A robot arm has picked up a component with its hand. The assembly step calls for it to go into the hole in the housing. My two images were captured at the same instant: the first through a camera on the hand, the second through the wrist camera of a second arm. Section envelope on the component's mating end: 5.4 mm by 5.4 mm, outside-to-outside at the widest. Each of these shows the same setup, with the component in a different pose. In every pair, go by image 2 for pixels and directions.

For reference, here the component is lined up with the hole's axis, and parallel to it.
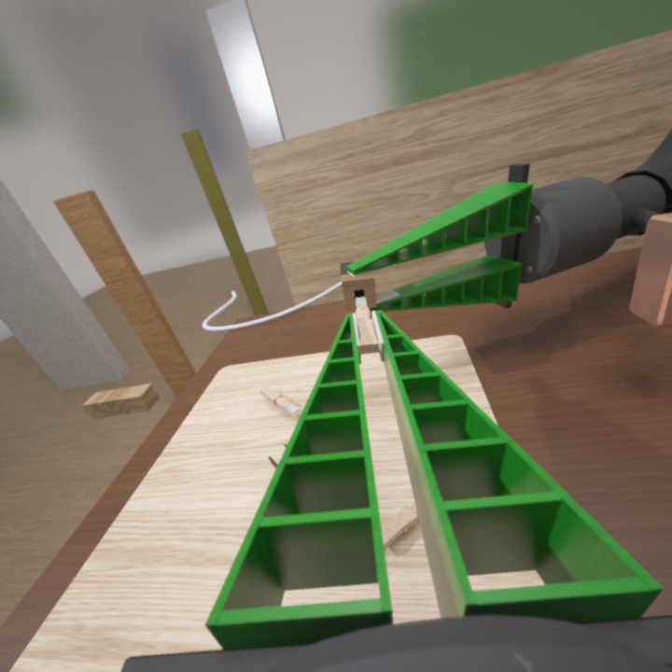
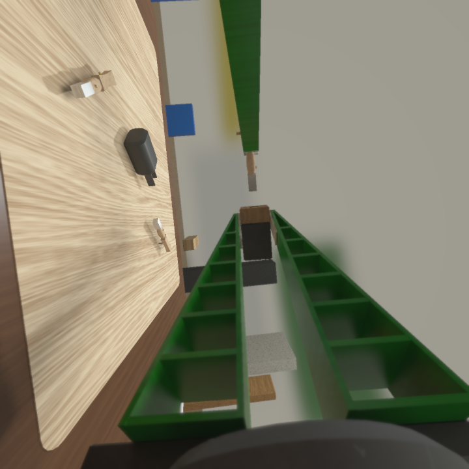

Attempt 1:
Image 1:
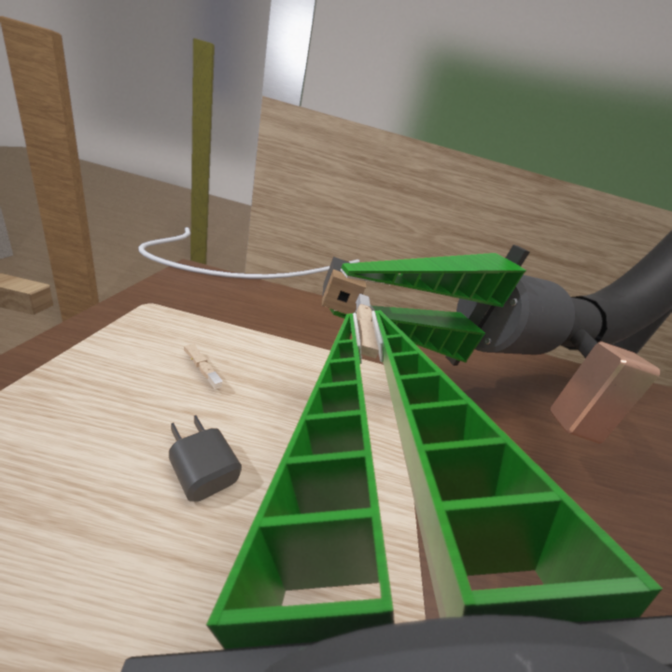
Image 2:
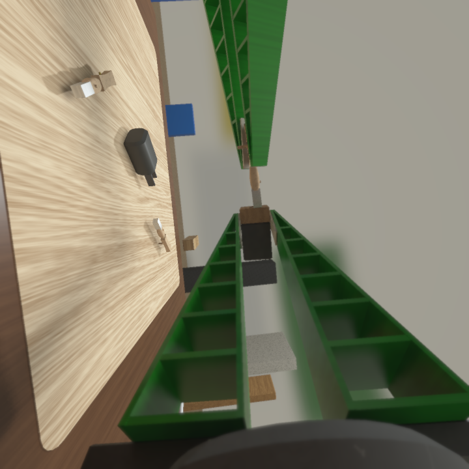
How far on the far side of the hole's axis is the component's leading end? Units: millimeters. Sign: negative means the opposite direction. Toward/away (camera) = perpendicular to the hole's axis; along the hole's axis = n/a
-10.4
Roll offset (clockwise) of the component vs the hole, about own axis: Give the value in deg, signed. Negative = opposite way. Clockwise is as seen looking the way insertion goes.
-1
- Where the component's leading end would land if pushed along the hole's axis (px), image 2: (257, 207)

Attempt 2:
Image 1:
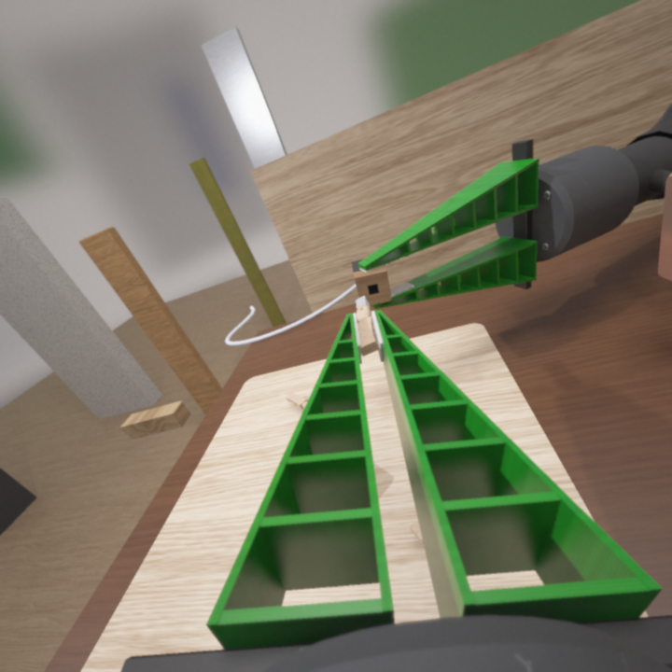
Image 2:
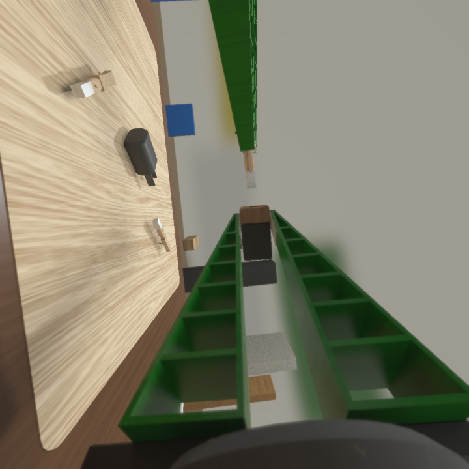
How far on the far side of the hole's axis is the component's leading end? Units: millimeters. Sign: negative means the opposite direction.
7.9
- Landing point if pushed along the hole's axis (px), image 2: (252, 206)

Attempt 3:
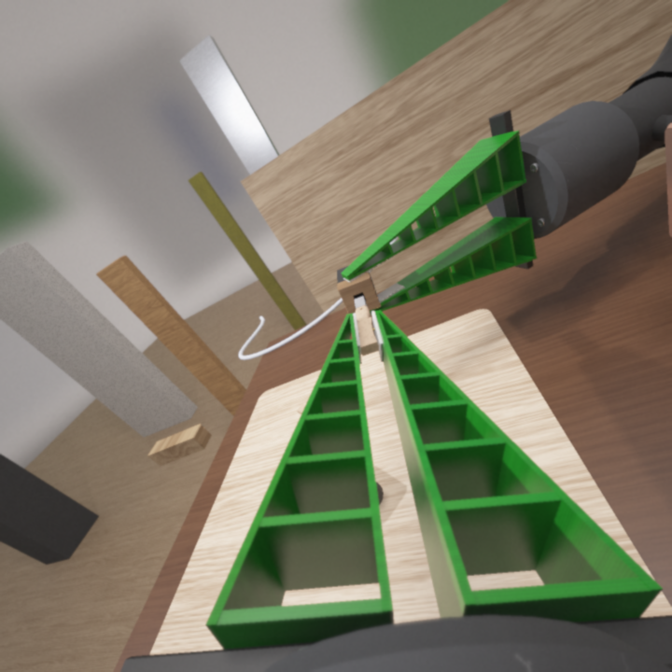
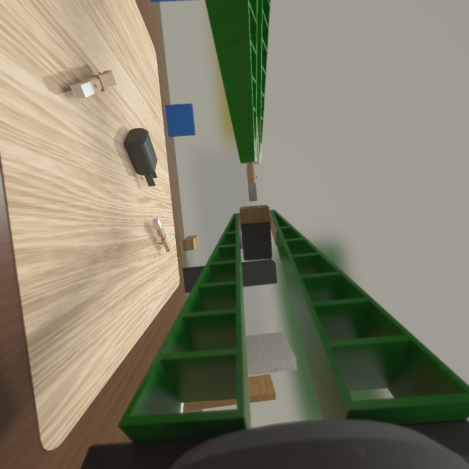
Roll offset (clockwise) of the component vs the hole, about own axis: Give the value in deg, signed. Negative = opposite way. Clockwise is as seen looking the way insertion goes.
0
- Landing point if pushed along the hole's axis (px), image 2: (253, 206)

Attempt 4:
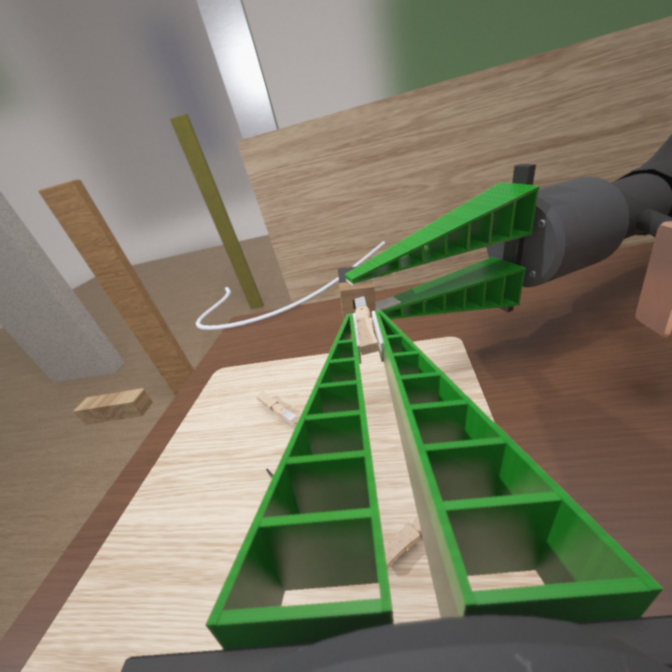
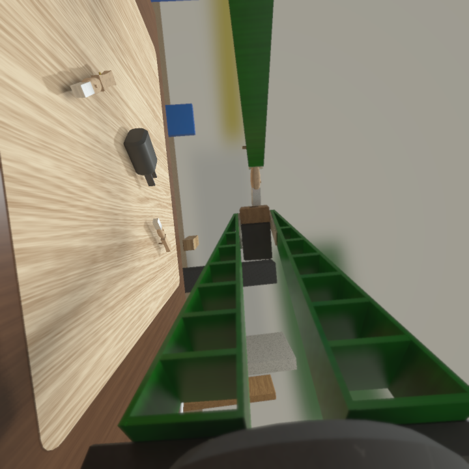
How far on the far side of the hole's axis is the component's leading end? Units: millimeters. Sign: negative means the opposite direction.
-1.3
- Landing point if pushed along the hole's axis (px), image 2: (256, 206)

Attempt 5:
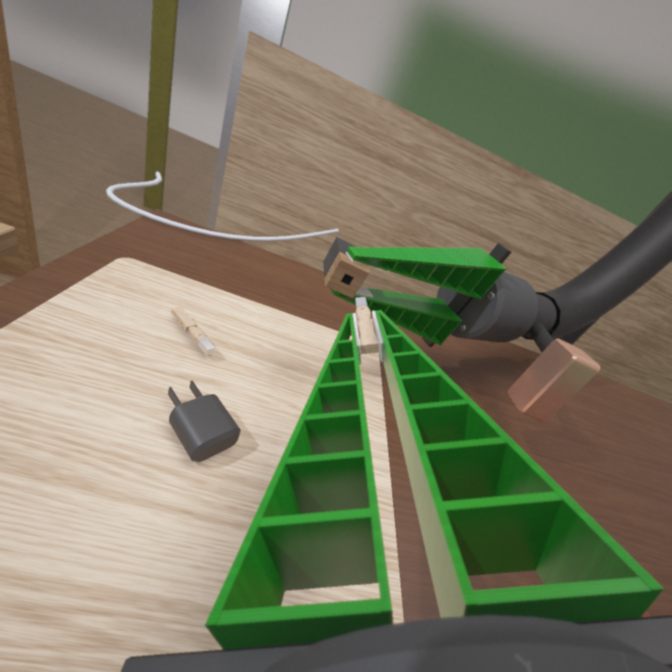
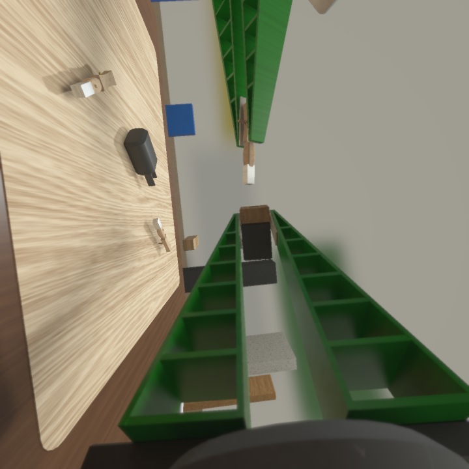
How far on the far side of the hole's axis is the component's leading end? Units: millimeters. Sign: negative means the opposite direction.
-8.5
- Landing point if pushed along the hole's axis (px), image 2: (250, 208)
